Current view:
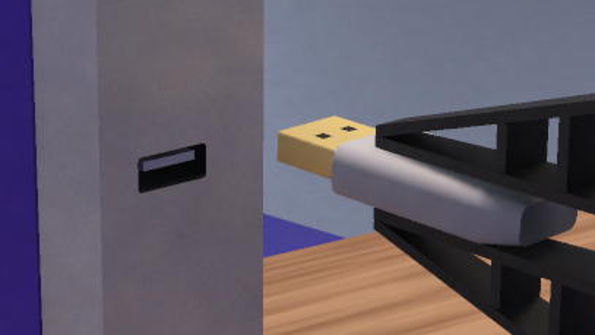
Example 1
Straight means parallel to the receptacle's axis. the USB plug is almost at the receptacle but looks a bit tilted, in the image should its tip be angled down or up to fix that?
its tip should be angled down.

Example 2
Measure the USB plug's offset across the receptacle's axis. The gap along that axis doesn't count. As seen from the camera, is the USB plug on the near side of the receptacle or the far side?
far

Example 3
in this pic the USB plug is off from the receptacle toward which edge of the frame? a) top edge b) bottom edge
a

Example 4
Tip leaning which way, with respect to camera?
Toward the camera.

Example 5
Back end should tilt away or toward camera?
toward

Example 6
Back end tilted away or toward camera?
away
